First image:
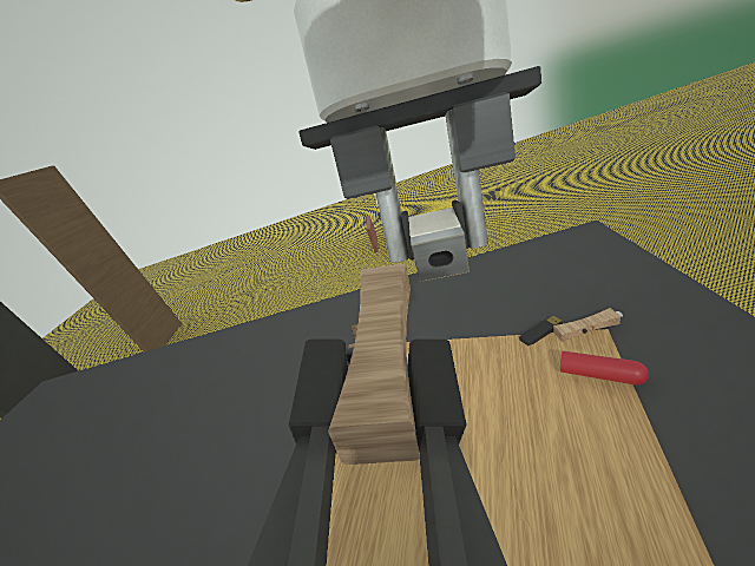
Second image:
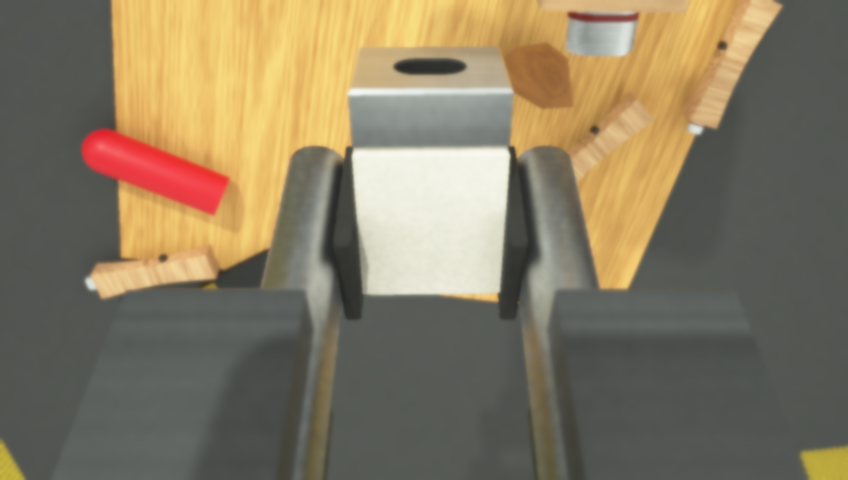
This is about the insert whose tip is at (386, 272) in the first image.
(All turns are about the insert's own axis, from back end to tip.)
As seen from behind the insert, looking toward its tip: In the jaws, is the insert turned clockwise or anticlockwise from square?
Anticlockwise
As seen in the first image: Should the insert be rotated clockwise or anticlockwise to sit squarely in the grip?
Clockwise
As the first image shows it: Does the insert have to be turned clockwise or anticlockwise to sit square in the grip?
Clockwise
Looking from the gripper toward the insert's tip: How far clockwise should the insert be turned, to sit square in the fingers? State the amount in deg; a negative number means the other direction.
11
